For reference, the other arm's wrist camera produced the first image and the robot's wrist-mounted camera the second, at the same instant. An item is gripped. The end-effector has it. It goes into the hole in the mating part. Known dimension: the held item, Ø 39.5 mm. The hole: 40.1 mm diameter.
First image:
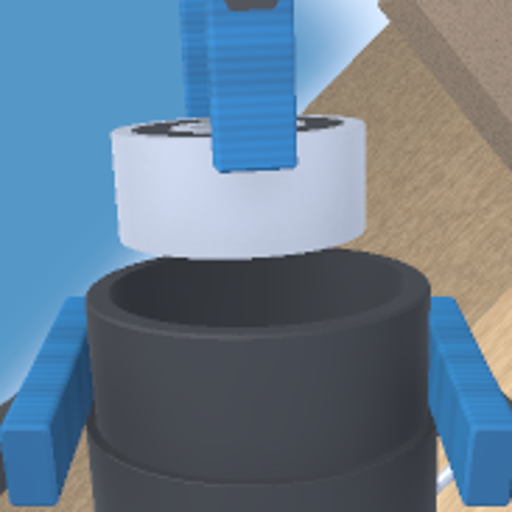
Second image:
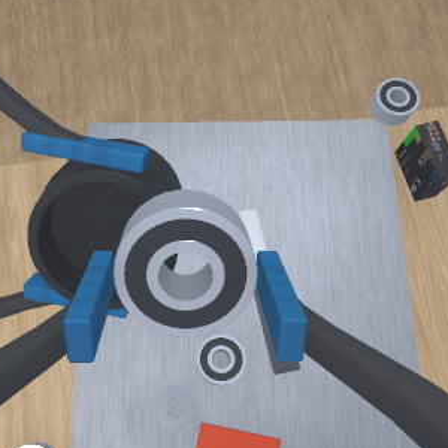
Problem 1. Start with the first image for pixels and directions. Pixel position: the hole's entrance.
(257, 282)

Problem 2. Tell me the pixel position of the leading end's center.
(242, 230)

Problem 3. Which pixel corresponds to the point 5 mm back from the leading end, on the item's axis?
(240, 199)

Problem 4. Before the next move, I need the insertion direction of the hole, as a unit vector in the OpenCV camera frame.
[0.04, 0.95, 0.30]

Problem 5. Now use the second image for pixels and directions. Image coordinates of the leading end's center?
(185, 252)

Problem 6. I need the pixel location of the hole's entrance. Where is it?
(103, 245)

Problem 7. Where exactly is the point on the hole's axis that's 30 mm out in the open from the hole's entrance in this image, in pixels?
(84, 291)

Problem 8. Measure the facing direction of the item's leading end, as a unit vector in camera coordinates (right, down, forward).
[-0.01, -0.43, 0.90]

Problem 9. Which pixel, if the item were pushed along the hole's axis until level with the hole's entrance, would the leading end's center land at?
(185, 250)

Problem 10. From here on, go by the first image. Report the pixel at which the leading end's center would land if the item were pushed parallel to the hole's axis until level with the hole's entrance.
(242, 242)
